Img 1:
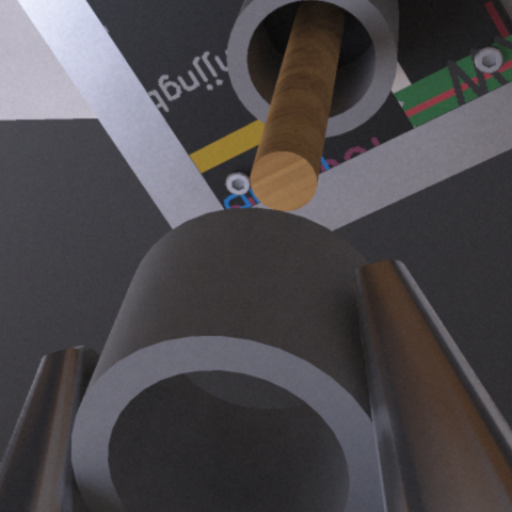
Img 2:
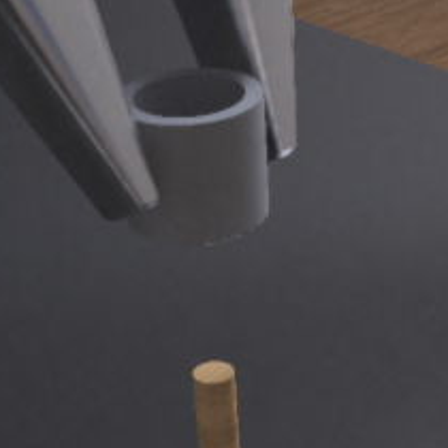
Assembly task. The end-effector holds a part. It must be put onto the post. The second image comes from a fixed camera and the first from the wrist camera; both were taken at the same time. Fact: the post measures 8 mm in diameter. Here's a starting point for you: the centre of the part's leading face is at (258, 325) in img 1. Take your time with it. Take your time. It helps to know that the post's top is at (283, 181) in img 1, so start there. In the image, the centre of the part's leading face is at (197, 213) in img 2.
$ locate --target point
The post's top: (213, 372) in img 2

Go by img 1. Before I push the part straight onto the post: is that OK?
Yes. It's lined up and straight, so slide it straight on.
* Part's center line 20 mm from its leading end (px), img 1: (228, 460)
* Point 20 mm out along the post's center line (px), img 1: (264, 264)
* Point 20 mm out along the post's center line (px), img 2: (206, 277)
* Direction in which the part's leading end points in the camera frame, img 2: [0.07, 0.77, 0.63]
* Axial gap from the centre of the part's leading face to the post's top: 33.1 mm
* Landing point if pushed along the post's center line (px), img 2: (210, 375)
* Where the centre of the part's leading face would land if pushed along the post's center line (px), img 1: (290, 174)
